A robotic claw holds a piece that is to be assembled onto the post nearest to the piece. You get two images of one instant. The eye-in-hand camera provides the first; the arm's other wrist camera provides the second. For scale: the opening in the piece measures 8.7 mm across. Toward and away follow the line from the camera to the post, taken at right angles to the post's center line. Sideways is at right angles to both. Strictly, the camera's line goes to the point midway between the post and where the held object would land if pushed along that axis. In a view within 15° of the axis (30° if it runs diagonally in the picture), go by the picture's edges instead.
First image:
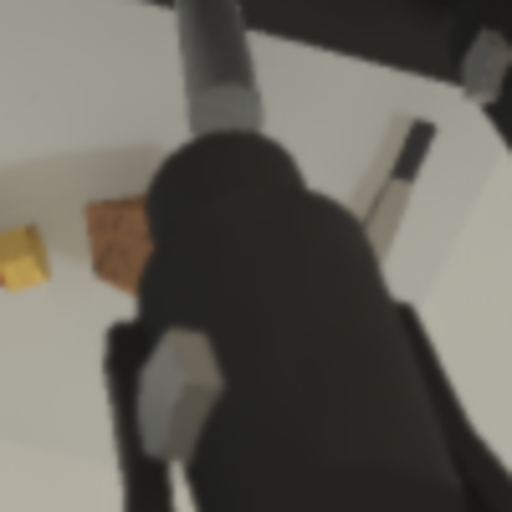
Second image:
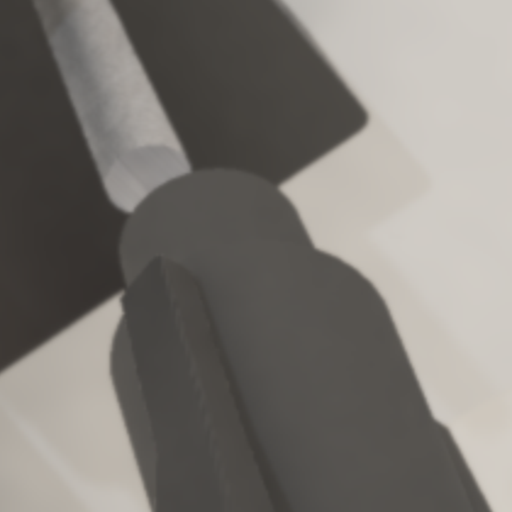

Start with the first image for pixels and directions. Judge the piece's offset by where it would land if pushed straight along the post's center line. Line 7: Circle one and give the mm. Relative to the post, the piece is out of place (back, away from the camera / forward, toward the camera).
Back, away from the camera, 2.2 mm
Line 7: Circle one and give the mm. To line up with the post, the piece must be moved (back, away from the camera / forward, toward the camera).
Forward, toward the camera, 2.2 mm
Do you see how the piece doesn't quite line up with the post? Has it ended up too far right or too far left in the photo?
It's ended up too far left.
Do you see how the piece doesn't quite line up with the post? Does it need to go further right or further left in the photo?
It needs to go further right.
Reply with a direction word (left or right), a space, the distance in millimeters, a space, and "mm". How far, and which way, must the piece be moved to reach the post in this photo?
right 1.5 mm
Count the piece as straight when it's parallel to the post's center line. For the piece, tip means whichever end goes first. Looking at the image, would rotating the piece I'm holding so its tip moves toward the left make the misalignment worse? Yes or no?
Yes
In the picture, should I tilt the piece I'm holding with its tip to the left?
No
